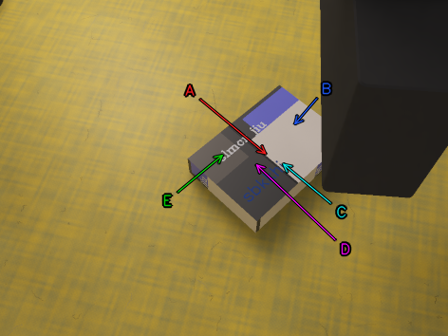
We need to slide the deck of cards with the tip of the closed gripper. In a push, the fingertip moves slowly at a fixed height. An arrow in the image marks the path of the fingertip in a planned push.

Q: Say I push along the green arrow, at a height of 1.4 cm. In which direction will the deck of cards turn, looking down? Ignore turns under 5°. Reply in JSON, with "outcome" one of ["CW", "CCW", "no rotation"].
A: {"outcome": "CW"}
